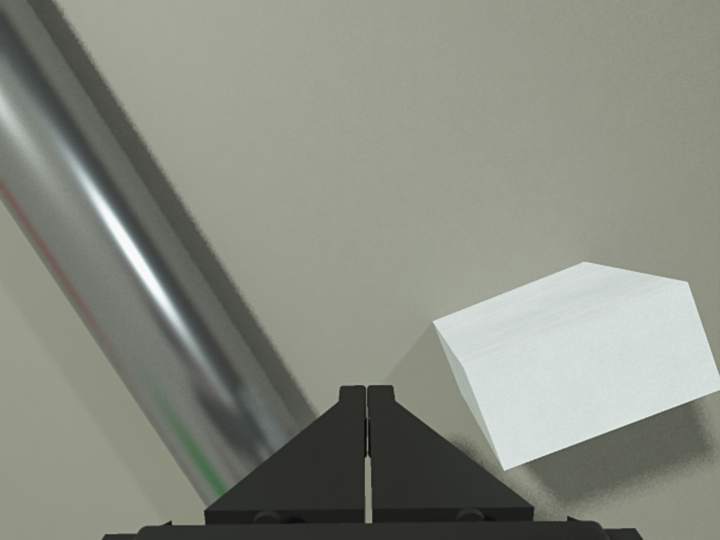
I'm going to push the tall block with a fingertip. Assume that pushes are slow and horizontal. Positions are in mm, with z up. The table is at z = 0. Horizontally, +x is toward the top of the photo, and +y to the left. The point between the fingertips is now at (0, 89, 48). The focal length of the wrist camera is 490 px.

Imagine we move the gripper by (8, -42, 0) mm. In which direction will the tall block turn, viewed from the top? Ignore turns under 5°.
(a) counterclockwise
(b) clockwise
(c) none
c
